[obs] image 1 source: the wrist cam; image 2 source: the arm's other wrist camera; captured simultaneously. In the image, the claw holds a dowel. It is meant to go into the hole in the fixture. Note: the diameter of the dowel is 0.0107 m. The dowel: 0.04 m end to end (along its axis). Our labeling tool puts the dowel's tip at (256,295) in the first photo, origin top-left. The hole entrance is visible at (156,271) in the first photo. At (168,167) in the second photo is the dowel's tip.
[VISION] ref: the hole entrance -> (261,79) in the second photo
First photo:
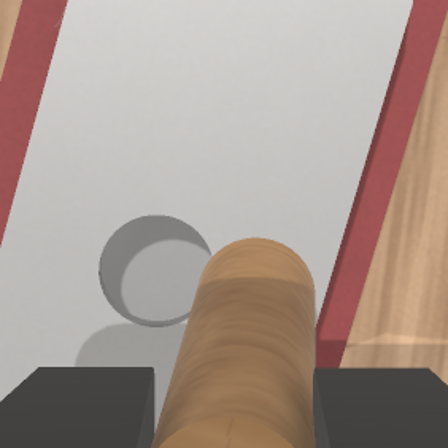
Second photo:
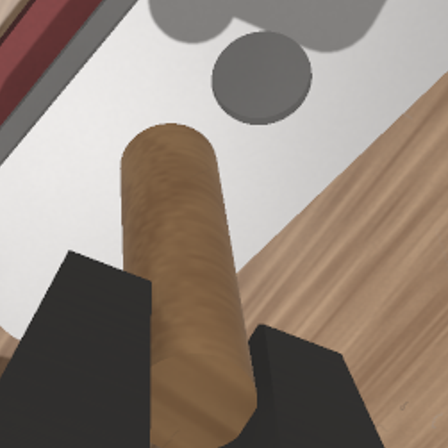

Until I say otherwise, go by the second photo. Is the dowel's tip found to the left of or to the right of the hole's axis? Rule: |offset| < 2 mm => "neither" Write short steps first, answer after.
Tip at (168,167), hole at (261,79)
Gap along the axis ≈ 23.5 mm
Pushed straight in, it lands at (169,80)
Its miss has a component of 91.8 px to the left
Scale that way ≈ 8.0 px/mm
Offset = 91.8 / 8.0 = 11.5 mm
Answer: Left
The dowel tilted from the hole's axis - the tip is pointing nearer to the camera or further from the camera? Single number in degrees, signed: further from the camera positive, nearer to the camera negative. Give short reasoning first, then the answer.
If it were straight, the dowel would be seen about 27° from end-on
It's seen about 29° from end-on
Its back end leans 29 - 27 = 2° further from the camera, so its tip points nearer to the camera
Answer: -2
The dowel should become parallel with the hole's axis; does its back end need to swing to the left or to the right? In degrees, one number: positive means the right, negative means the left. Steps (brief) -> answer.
Tip at (168,167)
30 mm back along its center line: (184,329)
If it were straight, that would be at (166,323)
The difference has a component of 17.4 px to the right
At about 11.21 px/mm, that's 17.4 / 11.21 = 1.6 mm
Its back end leans asin(1.6 / 30) = 3° that way, so its tip points to the left
Answer: -3
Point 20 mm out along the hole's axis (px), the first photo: (143,333)
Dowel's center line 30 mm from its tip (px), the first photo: (237,431)
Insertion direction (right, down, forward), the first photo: [-0.02, -0.11, 0.99]
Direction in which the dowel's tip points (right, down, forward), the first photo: [0.04, -0.11, 0.99]
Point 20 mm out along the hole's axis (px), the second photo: (272,151)
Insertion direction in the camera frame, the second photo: [0.06, -0.59, 0.81]
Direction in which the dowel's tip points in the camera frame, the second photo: [0.01, -0.60, 0.80]
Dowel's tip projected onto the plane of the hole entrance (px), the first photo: (253,228)
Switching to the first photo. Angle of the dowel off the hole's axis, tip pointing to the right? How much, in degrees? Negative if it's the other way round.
+3
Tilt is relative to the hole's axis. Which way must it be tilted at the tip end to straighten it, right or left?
left
